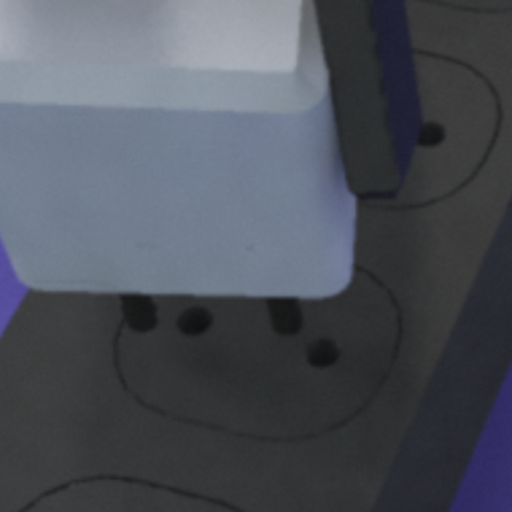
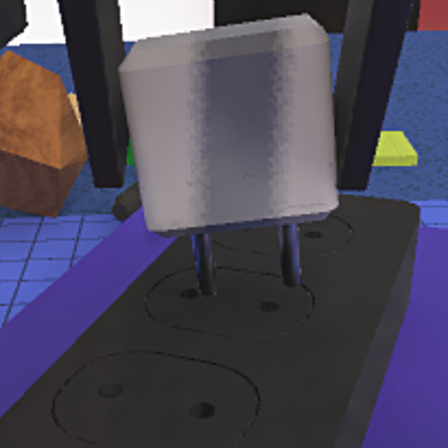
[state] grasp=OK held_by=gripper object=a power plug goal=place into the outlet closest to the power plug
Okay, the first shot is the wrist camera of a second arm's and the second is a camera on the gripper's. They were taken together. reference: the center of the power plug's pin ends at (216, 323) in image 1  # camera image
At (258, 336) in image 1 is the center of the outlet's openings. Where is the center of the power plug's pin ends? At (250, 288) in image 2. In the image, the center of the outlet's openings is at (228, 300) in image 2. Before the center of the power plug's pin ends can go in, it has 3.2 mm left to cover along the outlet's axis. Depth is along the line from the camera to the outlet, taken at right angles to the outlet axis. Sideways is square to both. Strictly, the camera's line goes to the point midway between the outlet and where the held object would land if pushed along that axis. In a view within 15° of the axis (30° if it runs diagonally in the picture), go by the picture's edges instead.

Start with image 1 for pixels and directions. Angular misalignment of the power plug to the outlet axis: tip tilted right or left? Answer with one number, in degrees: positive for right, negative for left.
-5
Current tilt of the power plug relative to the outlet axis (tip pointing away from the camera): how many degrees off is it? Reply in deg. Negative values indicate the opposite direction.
4
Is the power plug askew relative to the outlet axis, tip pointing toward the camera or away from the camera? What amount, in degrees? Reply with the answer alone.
4° away
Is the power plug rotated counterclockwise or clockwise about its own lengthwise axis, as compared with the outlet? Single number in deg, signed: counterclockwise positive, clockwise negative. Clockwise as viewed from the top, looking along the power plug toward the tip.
19
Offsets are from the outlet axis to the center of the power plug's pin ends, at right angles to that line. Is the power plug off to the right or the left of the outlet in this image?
The left
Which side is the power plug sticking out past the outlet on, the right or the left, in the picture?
left
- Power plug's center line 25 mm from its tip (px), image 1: (183, 202)
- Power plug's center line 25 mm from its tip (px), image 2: (238, 183)
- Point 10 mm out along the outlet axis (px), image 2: (228, 260)
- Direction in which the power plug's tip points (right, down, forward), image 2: [0.15, 0.86, 0.49]
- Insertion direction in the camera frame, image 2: [0.04, 0.85, 0.52]
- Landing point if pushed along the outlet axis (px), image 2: (250, 300)
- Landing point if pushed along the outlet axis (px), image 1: (222, 337)
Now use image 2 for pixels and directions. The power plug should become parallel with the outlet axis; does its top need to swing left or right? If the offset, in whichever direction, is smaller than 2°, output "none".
Right
